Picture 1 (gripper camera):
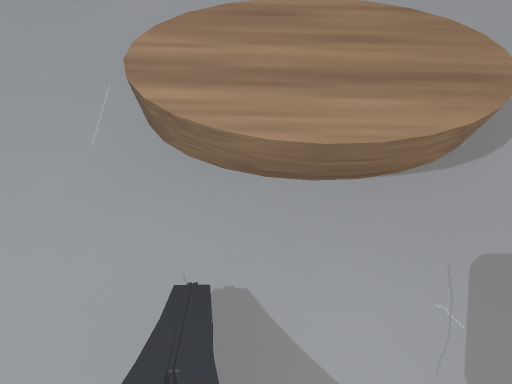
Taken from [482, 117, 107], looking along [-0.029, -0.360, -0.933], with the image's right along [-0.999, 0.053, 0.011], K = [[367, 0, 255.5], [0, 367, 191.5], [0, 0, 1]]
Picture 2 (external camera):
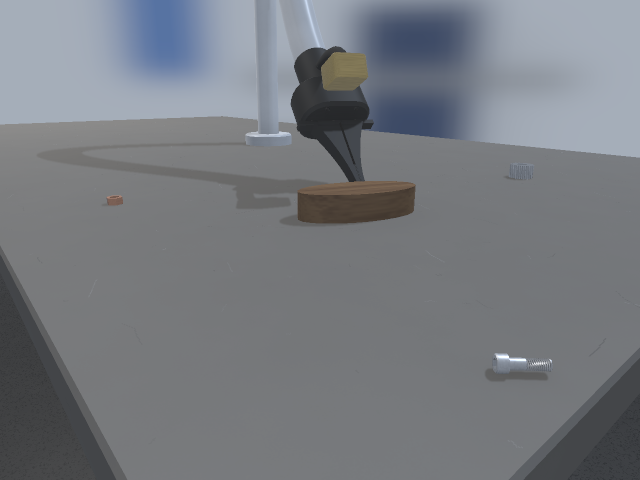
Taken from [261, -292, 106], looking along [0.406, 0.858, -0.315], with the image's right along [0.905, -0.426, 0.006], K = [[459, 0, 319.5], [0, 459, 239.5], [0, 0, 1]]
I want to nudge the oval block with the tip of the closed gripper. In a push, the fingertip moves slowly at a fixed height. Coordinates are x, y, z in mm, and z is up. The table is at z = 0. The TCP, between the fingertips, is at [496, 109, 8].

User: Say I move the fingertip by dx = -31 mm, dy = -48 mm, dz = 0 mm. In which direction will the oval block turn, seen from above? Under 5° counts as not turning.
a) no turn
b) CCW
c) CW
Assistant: a
